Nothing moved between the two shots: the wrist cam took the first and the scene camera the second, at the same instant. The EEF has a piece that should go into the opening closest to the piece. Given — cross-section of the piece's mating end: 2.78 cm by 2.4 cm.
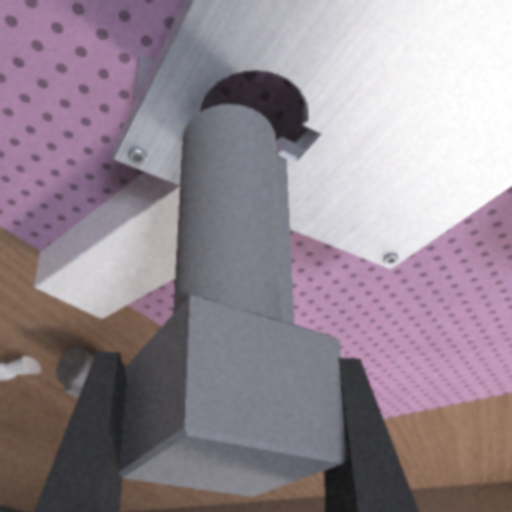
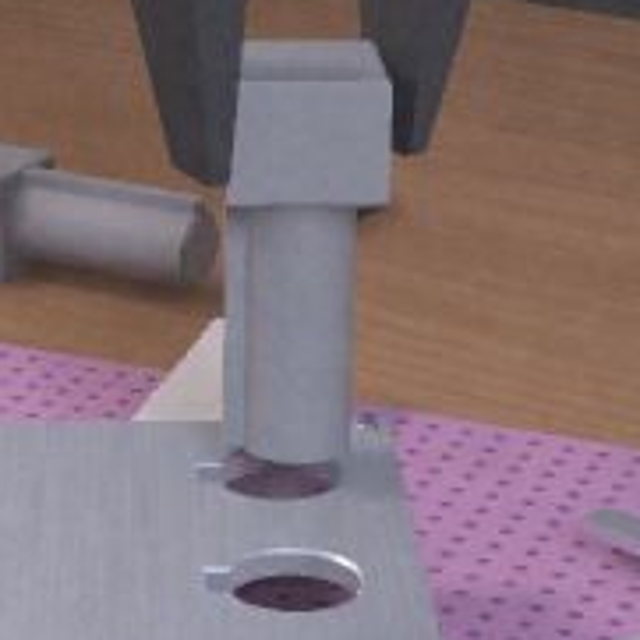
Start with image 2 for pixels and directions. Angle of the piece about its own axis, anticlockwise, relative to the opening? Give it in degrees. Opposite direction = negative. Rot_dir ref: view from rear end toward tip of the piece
1

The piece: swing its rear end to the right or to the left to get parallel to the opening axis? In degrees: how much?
0°

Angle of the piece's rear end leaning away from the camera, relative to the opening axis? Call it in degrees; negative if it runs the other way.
0

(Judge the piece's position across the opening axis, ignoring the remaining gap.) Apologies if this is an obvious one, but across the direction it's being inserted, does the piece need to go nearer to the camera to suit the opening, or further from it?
nearer
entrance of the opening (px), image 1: x=252, y=120
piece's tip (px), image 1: x=228, y=140
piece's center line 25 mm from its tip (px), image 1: x=228, y=217
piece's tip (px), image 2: x=295, y=446
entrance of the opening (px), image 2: x=278, y=472
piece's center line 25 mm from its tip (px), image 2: x=297, y=339
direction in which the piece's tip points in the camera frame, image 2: [0.00, 0.94, 0.35]
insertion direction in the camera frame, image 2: [0.00, 0.94, 0.35]
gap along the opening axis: 4.1 mm
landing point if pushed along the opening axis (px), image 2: x=294, y=463
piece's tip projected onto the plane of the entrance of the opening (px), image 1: x=228, y=129

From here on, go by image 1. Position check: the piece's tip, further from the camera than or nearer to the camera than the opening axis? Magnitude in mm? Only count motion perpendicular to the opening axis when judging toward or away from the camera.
2.4 mm further

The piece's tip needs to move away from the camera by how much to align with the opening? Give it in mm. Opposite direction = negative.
-2.4
